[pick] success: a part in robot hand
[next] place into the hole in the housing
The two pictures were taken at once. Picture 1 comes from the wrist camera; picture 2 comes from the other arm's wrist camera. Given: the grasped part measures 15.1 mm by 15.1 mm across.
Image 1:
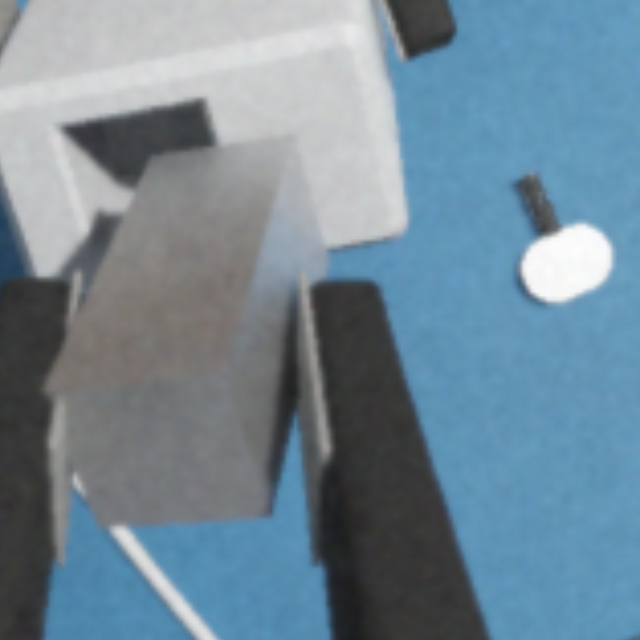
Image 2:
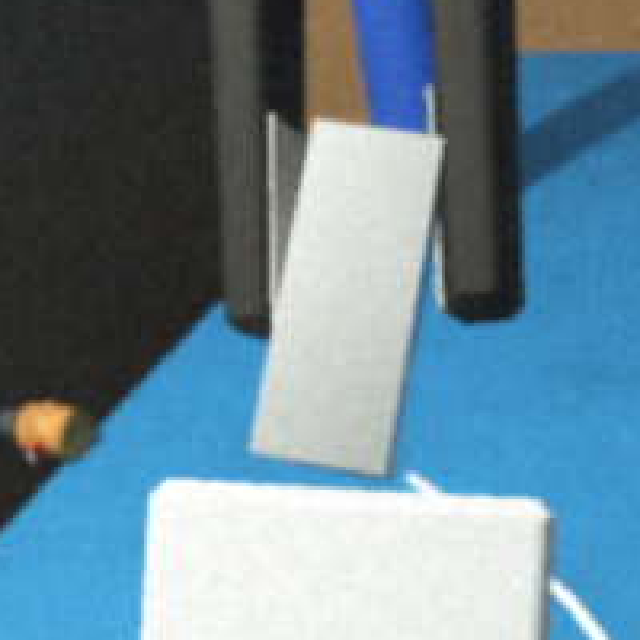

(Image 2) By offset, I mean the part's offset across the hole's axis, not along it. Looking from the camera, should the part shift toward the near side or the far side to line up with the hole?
Near side

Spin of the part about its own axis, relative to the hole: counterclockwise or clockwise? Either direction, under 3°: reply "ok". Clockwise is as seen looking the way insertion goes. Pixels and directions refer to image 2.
ok

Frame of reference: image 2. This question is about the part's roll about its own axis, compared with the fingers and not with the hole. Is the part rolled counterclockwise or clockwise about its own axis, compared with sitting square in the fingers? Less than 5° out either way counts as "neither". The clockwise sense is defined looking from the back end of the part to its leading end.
Counterclockwise

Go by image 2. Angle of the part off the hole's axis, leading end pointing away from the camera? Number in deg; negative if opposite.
0
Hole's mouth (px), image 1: (146, 183)
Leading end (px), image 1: (241, 208)
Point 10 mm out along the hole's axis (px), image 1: (135, 231)
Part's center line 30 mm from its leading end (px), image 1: (181, 388)
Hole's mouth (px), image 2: (403, 496)
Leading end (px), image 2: (324, 467)
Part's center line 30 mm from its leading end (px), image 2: (370, 219)
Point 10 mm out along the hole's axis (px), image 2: (407, 407)
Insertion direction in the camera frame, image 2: [-0.06, 0.99, -0.12]
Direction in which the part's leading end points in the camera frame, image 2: [-0.18, 0.98, -0.11]
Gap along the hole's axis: 2.9 mm
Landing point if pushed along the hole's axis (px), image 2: (322, 493)
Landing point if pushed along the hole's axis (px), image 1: (242, 194)

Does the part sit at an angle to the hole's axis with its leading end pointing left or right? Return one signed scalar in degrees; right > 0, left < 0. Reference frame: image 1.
6
